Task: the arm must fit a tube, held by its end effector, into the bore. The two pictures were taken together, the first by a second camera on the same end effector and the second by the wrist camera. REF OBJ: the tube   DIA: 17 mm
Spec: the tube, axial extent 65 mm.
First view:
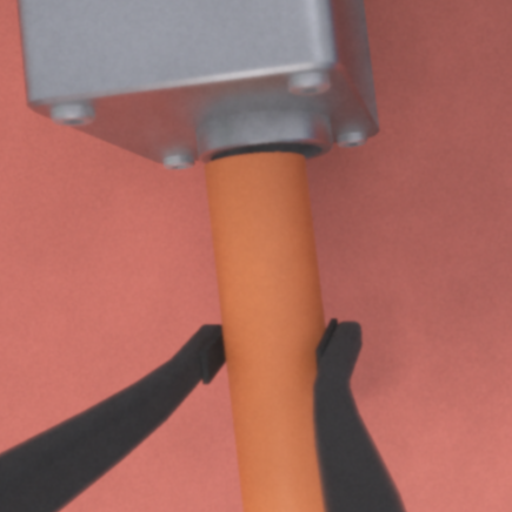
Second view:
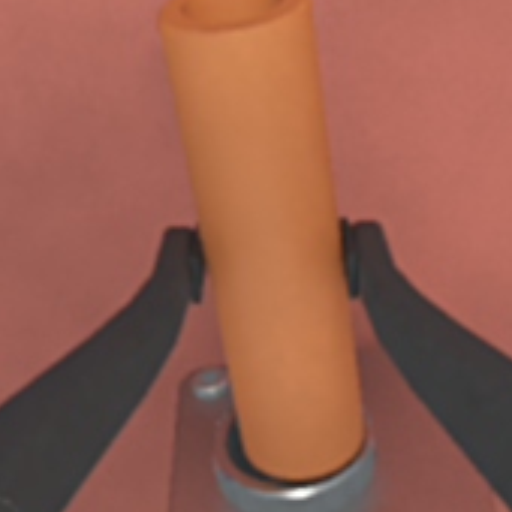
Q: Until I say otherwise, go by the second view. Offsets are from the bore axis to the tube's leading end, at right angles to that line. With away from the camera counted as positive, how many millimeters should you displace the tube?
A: 2 mm
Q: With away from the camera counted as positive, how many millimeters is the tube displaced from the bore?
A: -2 mm
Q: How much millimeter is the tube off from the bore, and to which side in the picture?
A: 2 mm to the right
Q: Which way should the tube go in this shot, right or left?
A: It should go left.
